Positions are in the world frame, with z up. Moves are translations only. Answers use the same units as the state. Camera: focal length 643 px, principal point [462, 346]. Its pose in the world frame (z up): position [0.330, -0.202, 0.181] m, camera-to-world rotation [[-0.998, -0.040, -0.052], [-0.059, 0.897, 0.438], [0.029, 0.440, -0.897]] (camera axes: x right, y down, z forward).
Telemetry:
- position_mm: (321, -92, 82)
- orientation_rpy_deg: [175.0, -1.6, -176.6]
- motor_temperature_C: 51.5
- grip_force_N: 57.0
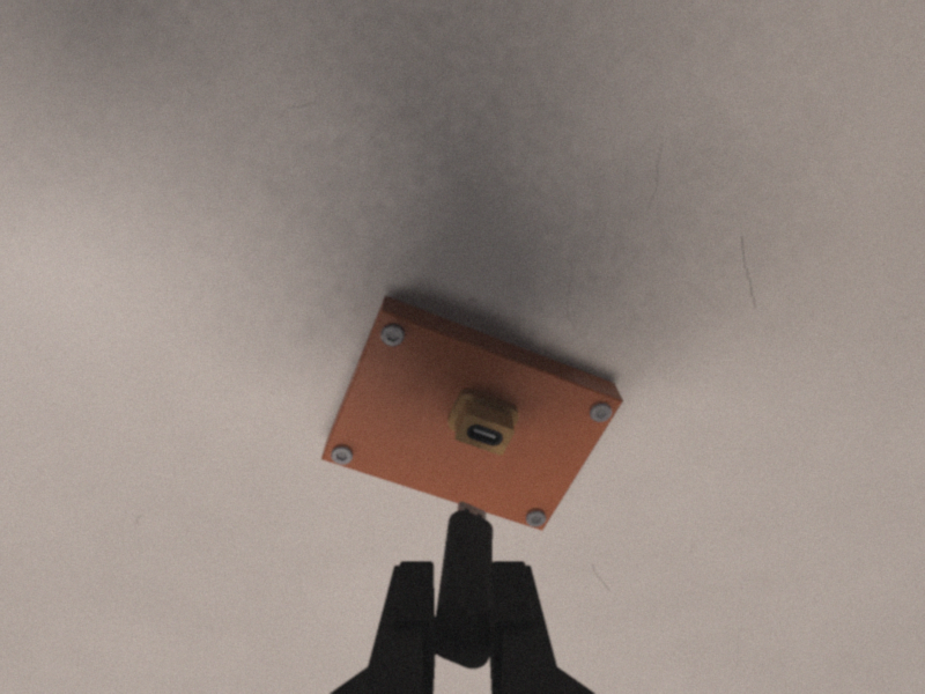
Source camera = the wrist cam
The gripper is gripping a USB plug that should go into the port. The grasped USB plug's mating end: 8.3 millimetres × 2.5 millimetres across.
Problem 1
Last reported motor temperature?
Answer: 51.5 C
